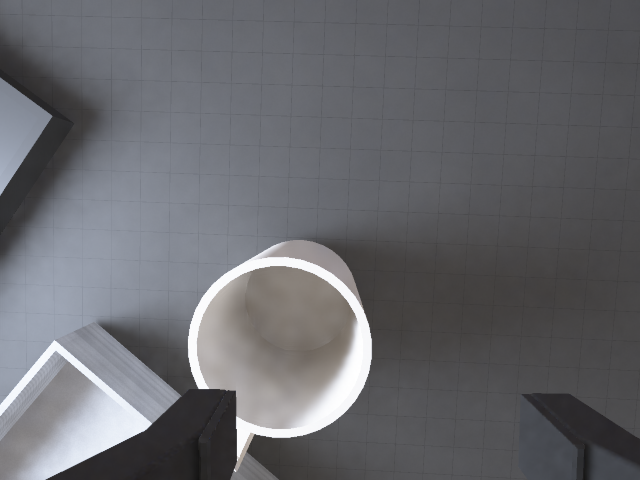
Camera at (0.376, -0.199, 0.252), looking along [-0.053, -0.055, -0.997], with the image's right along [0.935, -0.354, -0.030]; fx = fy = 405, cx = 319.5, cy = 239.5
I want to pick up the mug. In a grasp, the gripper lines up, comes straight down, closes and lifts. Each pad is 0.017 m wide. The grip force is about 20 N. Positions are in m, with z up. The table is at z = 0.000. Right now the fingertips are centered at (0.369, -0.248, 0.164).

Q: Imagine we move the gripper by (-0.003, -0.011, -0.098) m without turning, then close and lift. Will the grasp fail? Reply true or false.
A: false

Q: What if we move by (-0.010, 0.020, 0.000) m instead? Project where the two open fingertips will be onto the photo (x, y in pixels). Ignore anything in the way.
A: (163, 358) and (445, 361)

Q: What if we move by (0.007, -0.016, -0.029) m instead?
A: (301, 414) and (514, 417)

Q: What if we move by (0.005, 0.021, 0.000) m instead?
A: (222, 335) and (508, 337)

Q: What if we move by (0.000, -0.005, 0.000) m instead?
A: (245, 446) and (526, 450)

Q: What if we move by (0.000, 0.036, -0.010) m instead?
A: (193, 272) and (451, 273)

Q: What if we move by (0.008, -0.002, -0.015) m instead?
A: (279, 391) and (521, 394)

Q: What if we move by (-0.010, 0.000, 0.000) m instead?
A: (196, 439) and (475, 444)

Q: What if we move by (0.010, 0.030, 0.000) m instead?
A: (231, 288) and (519, 290)
